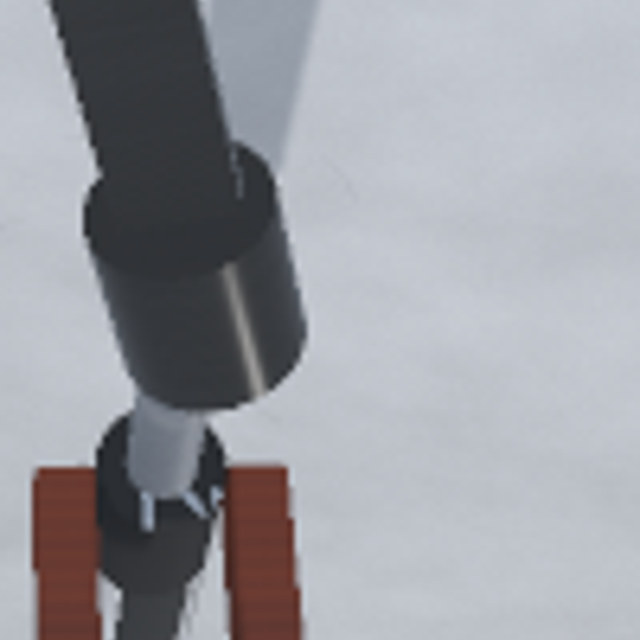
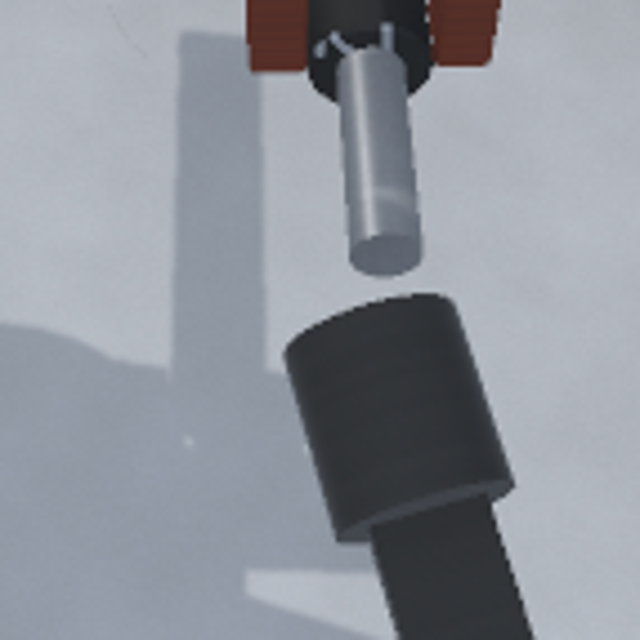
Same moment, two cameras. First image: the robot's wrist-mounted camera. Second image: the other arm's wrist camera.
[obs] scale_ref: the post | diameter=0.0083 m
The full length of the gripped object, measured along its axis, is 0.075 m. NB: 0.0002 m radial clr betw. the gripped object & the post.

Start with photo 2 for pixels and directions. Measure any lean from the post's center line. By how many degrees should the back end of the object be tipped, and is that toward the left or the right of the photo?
12°, toward the left.
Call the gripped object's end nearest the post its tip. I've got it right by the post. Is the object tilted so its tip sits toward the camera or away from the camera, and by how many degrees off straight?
Tip toward the camera, 17°
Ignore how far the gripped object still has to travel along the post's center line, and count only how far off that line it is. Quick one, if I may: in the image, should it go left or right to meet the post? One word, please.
right
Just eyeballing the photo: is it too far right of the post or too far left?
It's too far left.
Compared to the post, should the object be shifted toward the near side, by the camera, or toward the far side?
Toward the far side, 1.9 mm.
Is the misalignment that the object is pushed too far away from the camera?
No
